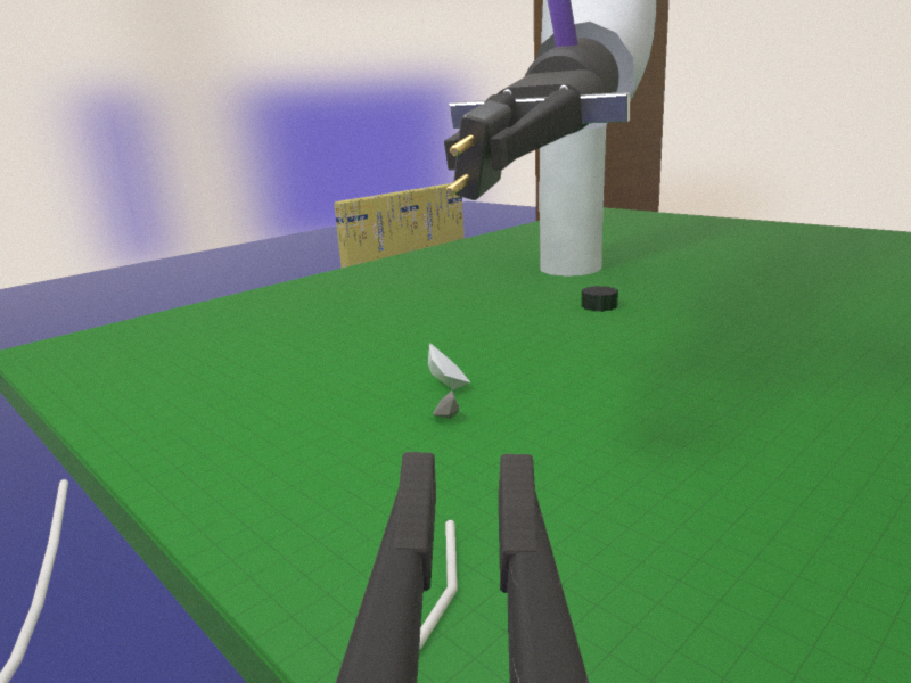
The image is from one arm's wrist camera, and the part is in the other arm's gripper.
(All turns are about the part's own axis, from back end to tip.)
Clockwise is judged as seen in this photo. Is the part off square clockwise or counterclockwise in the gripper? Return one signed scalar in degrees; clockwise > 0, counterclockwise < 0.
16
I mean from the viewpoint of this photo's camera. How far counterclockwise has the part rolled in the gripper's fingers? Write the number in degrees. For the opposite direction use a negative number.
-16
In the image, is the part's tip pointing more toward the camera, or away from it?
toward
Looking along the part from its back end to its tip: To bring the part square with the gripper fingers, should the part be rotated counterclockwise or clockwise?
clockwise
